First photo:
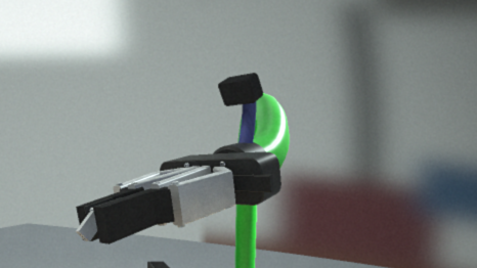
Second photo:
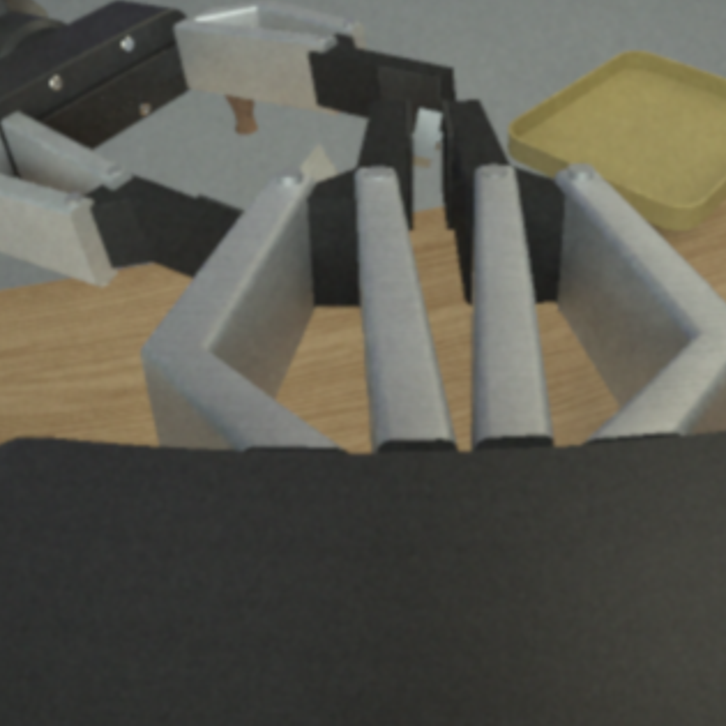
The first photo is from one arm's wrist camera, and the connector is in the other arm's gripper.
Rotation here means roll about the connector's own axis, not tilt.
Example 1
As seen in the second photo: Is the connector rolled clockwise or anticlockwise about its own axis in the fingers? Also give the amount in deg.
Clockwise, 13°
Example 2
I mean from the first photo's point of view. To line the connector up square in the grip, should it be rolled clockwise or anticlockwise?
Clockwise
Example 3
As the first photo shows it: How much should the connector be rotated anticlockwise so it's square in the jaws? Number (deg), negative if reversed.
-13
